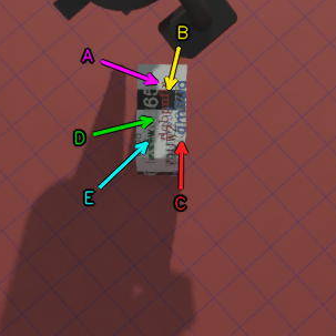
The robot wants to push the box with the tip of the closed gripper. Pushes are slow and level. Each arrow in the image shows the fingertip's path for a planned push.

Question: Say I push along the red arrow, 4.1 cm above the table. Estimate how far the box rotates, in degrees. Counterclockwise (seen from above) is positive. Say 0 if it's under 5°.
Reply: 18
